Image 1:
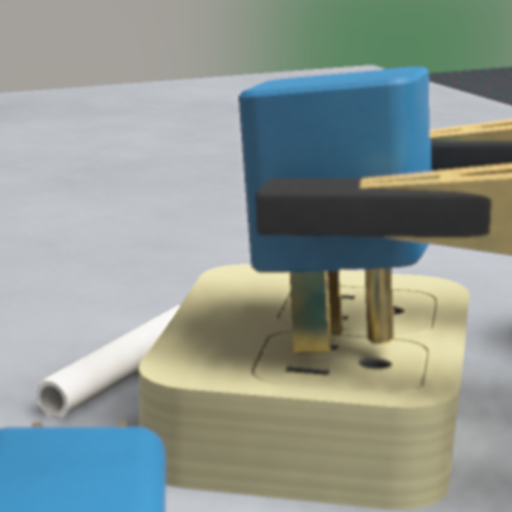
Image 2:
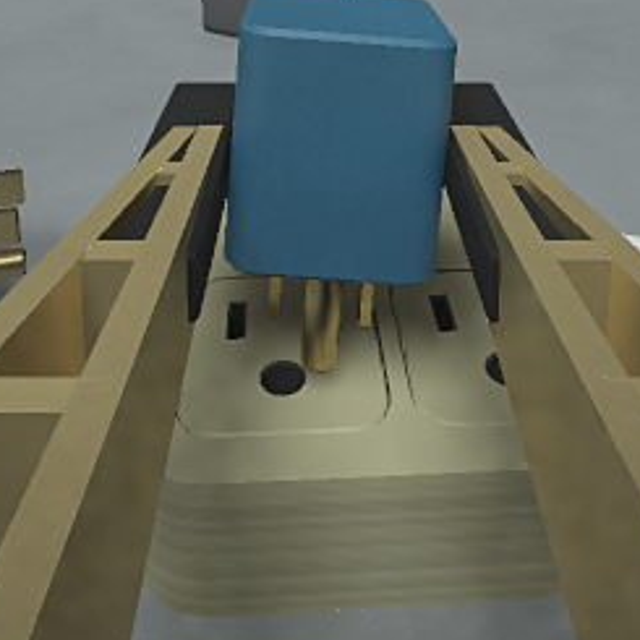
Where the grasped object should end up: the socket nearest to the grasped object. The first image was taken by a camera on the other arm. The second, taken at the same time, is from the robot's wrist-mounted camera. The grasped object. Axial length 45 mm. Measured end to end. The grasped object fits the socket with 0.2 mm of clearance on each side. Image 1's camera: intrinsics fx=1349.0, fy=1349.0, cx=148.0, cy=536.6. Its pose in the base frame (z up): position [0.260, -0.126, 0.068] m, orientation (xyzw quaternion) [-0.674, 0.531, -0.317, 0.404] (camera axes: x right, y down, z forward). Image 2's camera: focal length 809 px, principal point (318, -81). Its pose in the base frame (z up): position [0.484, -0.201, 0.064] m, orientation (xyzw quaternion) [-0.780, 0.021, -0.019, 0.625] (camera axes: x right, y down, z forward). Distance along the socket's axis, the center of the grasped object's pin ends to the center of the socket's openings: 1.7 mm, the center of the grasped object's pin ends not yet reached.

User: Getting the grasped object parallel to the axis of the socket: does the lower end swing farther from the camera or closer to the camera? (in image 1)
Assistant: farther
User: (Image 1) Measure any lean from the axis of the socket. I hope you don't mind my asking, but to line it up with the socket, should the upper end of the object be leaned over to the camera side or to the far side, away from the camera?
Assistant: Camera side
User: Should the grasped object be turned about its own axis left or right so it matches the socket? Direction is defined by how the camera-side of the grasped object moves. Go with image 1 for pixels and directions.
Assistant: right
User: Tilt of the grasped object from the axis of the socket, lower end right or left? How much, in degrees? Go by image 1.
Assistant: 6.6 degrees right
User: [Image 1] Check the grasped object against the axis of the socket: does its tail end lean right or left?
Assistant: left
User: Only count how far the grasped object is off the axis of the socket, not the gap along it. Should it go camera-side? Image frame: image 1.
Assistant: Yes.
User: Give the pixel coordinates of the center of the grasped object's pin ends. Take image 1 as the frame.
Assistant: (347, 342)
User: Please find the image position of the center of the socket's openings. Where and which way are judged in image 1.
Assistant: (341, 360)
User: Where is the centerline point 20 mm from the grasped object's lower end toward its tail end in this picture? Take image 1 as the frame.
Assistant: (342, 229)
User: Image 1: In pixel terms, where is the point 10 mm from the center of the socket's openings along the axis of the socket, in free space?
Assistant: (345, 305)
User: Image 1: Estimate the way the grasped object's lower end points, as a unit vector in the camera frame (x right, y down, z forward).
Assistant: [0.10, 0.92, 0.37]
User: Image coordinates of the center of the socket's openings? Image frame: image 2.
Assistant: (282, 344)
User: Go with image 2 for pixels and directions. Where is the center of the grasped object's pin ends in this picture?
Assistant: (318, 334)
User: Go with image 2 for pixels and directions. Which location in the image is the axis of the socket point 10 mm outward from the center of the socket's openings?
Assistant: (281, 279)
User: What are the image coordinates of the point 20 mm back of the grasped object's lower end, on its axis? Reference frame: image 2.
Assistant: (330, 192)
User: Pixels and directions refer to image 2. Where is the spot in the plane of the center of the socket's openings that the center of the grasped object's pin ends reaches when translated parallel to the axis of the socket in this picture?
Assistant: (318, 345)
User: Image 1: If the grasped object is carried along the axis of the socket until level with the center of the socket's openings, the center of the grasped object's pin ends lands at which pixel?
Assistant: (347, 351)
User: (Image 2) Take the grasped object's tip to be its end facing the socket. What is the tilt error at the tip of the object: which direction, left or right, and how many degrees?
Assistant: Left, 4.6°
